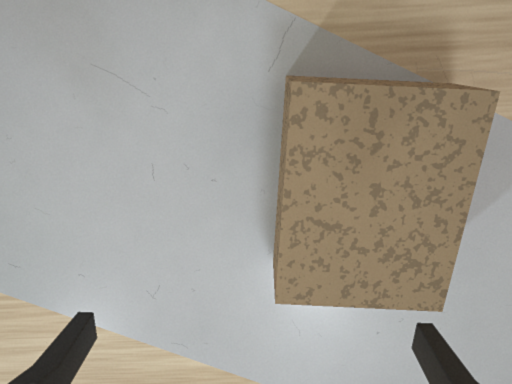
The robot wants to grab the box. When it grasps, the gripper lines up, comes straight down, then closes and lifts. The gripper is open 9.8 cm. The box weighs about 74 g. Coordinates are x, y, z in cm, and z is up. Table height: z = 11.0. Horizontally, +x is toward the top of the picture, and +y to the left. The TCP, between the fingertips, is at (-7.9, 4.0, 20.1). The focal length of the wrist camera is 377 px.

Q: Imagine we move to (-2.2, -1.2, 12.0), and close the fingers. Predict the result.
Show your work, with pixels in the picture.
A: Open fingertips: (264, 103) and (481, 109)
Their height above the table: 1.0 cm
Way in: clear.
The fingers overlap it by 2.7 cm from their tips.
Width at the pads: 7.8 cm
Once gripped, the pads press on it head-on.
Weight: about 74 g
Center of mass: (364, 193), 3.9 cm horizontally from the middle of where it's gripped
The pads can hold that.
Answer: It's held firmly, and lifts cleanly.

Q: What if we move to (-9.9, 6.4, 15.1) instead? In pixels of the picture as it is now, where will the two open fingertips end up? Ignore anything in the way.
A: (93, 285) and (311, 292)
